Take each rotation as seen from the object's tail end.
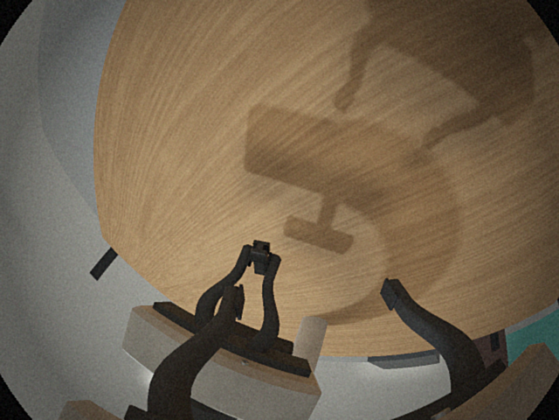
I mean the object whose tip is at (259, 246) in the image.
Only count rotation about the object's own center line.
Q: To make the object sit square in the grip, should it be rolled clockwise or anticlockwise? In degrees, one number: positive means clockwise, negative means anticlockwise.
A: -9
